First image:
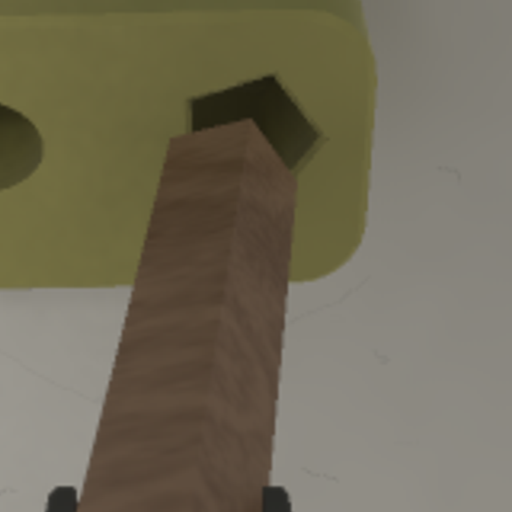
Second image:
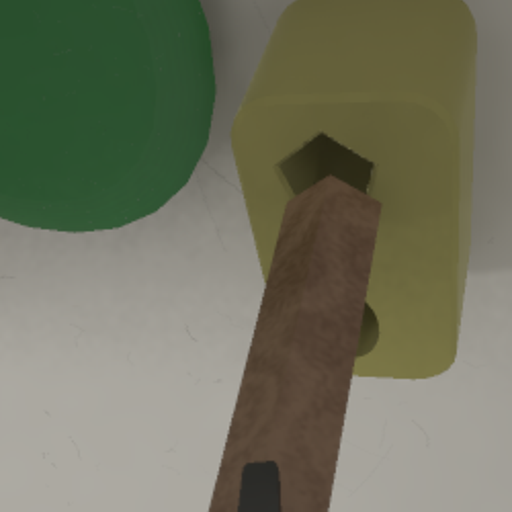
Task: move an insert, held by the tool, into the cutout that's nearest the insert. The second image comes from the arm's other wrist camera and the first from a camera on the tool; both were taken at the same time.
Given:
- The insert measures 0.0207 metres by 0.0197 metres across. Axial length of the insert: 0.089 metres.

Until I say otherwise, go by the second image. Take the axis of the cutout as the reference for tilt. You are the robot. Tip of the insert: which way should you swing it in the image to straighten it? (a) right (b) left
a
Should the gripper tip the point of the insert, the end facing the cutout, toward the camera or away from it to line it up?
Away from it
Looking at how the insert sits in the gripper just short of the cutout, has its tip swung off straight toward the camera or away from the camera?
Its tip has swung 5° toward the camera.
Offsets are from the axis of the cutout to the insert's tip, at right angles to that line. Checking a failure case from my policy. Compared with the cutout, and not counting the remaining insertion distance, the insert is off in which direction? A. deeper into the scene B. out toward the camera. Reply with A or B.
A
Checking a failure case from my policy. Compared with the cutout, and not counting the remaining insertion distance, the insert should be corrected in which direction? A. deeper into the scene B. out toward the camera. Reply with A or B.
B
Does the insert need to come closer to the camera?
Yes.
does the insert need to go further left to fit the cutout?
yes
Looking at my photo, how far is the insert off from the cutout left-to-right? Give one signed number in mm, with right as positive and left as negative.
+4 mm
